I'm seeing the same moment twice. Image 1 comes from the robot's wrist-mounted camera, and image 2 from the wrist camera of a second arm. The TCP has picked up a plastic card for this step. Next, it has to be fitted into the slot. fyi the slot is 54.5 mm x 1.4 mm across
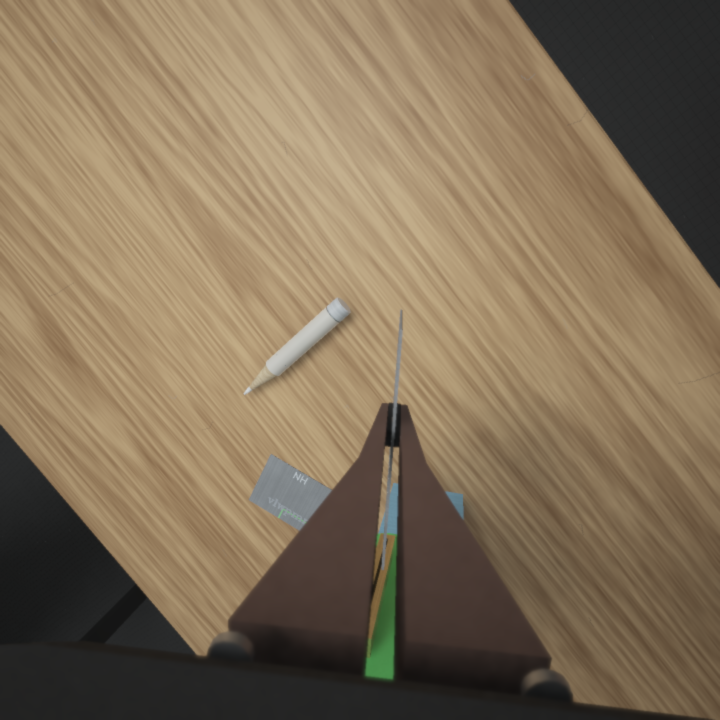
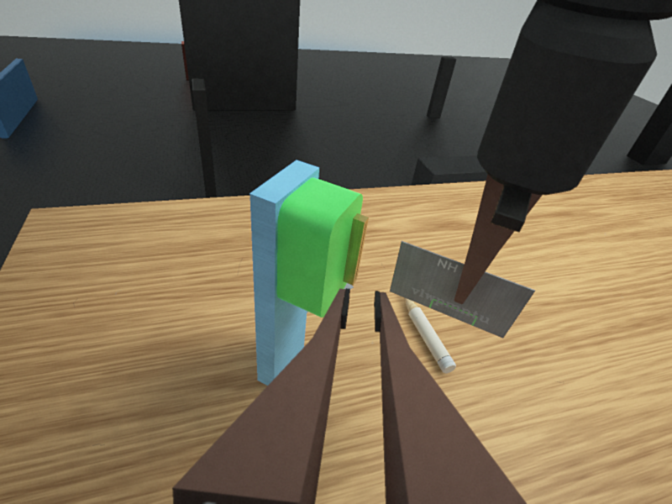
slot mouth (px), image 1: (376, 577)
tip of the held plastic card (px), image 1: (385, 523)
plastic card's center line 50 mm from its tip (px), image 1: (394, 410)
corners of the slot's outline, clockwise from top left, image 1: (385, 539), (388, 539), (365, 628), (361, 627)
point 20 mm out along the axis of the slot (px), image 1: (379, 537)
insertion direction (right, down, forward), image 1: [-0.06, 0.97, 0.24]
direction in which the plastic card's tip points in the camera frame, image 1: [-0.06, 0.97, 0.24]
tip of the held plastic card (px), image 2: (395, 267)
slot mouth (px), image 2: (360, 253)
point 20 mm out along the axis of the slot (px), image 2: (385, 263)
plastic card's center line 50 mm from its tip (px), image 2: (463, 294)
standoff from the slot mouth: 28 mm
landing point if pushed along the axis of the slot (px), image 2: (359, 253)
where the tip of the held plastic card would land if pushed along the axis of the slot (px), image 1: (381, 580)
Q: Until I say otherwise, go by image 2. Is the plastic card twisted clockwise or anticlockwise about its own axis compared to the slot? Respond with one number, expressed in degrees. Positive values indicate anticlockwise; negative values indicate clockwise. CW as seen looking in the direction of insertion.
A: 8
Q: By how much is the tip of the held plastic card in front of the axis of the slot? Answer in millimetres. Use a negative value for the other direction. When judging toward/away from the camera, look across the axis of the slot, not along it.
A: 2
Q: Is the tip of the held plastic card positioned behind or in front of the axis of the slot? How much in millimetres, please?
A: in front, 2 mm
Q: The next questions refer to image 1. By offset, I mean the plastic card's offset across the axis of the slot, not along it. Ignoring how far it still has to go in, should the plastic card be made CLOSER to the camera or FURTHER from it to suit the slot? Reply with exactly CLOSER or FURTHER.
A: FURTHER
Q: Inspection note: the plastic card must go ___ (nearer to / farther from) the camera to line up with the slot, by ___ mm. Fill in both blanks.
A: Farther from, 1 mm
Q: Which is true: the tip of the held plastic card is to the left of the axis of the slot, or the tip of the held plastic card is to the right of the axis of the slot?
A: right
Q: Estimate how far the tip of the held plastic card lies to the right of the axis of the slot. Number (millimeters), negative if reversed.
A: 2
